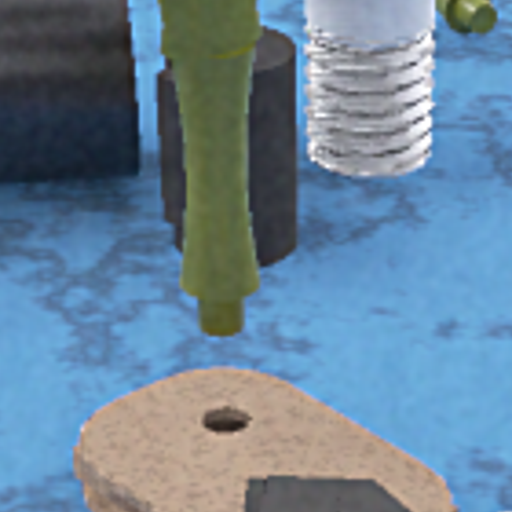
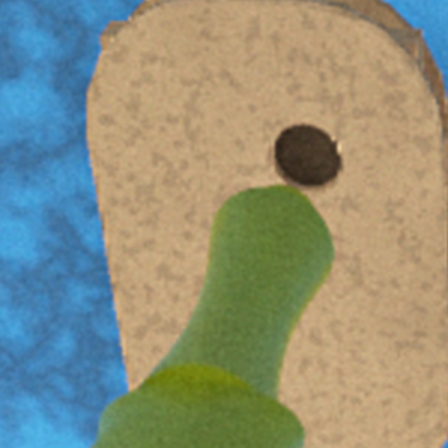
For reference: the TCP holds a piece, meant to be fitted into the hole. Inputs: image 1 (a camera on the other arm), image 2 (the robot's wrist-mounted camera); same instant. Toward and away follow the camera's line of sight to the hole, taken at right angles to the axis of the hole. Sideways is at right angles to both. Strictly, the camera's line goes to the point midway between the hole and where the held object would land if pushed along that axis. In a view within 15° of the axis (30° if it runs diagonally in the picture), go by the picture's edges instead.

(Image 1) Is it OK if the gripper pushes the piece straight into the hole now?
Yes. It's lined up and straight, so push it straight in.
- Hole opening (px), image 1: [225, 419]
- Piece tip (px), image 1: [221, 326]
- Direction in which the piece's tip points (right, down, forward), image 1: [-0.03, 0.77, 0.64]
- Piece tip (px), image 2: [283, 217]
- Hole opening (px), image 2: [305, 160]
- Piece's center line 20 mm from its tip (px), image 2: [239, 332]
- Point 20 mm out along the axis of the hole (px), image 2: [268, 258]
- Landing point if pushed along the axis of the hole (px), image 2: [305, 158]
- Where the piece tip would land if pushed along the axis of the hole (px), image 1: [225, 418]
